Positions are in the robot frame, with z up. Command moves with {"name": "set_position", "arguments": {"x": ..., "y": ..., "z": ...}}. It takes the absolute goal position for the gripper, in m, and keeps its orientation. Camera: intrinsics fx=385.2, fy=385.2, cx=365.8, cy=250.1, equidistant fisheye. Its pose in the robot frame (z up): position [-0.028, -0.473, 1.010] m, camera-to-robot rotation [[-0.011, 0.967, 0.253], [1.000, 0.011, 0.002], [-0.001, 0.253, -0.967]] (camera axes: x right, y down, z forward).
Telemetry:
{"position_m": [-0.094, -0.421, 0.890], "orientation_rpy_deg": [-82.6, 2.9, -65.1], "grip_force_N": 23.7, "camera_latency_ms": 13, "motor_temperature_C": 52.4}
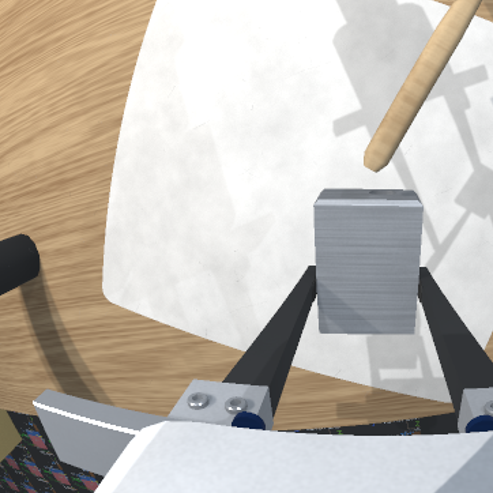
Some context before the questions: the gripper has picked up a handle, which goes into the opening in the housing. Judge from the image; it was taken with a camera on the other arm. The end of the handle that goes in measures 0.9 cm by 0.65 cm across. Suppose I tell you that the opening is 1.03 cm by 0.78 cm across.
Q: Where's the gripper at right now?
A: [-0.094, -0.421, 0.890]

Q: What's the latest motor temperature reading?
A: 52.4 C
